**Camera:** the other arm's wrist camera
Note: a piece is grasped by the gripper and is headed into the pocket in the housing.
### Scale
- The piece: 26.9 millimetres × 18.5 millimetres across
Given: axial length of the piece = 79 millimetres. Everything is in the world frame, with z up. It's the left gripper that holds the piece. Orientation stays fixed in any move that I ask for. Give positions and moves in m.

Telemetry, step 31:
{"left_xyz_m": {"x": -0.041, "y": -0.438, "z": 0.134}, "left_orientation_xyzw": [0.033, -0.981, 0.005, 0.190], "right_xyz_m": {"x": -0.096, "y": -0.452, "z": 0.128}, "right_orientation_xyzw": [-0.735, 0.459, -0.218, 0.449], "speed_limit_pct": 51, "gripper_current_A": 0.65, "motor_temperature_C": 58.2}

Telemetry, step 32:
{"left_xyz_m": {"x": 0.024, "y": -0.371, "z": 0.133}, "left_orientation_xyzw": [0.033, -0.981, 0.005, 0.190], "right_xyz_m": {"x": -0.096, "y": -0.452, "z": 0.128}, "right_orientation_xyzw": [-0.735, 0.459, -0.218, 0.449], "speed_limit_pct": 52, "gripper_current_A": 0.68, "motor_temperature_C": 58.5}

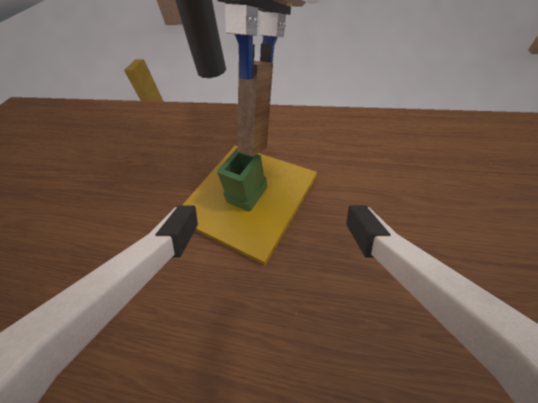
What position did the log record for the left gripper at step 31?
{"x": -0.041, "y": -0.438, "z": 0.134}

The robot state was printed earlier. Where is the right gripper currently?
{"x": -0.096, "y": -0.452, "z": 0.128}
